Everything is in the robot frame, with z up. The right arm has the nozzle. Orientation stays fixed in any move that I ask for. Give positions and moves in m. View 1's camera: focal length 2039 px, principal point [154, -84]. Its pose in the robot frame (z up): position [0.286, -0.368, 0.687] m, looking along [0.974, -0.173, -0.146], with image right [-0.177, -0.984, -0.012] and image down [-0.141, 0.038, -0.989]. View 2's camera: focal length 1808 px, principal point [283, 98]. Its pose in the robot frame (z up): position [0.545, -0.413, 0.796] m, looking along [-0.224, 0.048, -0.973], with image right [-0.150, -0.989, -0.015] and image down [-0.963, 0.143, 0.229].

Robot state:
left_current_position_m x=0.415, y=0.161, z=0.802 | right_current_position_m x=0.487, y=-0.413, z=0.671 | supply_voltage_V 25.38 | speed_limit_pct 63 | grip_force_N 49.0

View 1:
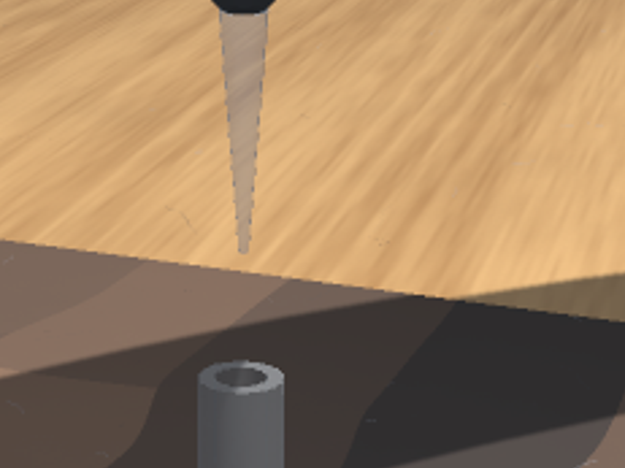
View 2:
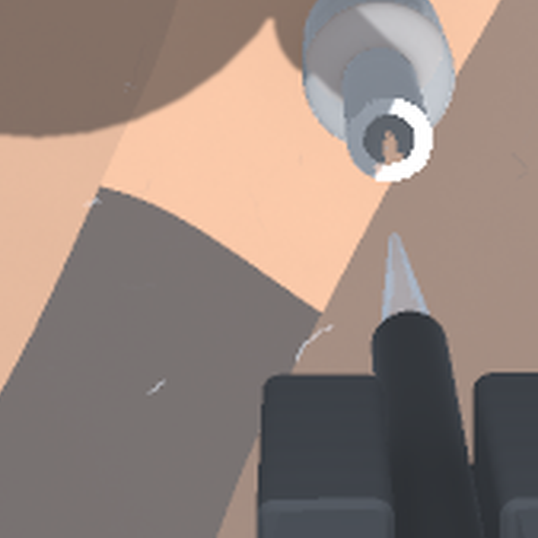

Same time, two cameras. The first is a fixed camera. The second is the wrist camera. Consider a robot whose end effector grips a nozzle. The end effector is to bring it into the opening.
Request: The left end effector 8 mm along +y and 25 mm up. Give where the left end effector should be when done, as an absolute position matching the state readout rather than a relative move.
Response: x=0.415, y=0.169, z=0.827
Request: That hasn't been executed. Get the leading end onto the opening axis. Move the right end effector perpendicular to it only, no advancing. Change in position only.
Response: x=0.006, y=-0.001, z=0.000
